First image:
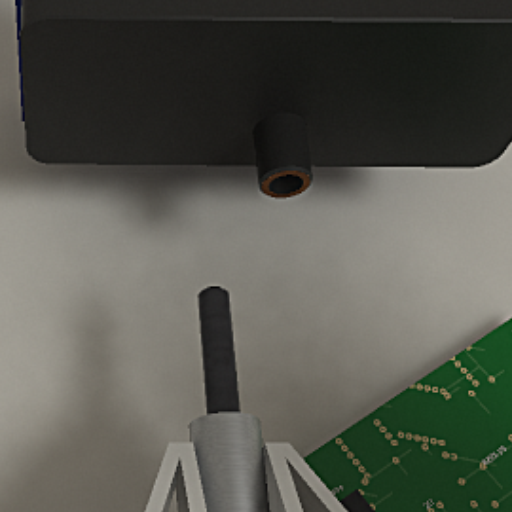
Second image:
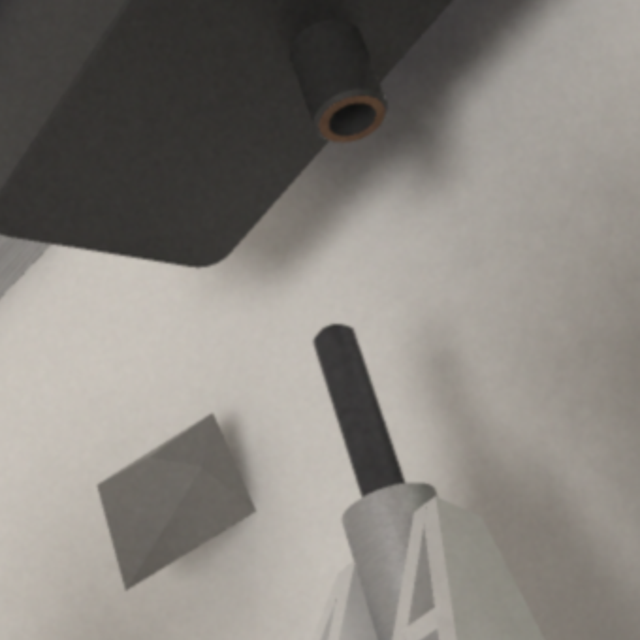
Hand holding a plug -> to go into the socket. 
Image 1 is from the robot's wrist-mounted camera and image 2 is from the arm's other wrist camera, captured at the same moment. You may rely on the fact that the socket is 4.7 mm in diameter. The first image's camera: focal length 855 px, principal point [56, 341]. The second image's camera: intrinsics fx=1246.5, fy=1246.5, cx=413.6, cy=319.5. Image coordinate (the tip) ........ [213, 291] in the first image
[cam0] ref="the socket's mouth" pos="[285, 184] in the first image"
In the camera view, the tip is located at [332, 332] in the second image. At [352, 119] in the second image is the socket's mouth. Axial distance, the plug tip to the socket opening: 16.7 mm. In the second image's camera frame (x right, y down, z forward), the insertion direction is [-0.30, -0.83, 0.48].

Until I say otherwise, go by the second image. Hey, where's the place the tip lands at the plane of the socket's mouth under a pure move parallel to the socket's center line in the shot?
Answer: [287, 191]
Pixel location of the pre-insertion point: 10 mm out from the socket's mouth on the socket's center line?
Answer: [382, 202]
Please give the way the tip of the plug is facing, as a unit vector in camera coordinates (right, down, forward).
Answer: [-0.30, -0.82, 0.49]
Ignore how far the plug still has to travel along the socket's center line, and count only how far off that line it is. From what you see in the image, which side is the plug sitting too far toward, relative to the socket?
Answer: The left
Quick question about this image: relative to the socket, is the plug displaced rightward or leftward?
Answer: It's displaced leftward.
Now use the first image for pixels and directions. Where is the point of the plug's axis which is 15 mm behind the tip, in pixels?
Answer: [222, 400]
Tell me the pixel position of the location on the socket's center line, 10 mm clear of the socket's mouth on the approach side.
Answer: [293, 247]
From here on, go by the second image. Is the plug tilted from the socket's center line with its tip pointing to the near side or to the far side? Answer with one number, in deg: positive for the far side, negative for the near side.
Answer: 0
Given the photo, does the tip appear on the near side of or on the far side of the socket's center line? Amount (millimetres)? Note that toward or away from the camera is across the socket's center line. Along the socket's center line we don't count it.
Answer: 8 mm to the far side
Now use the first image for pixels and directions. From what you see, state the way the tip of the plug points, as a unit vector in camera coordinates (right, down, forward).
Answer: [0.00, -0.91, 0.42]
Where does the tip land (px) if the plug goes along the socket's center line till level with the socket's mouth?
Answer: [205, 183]
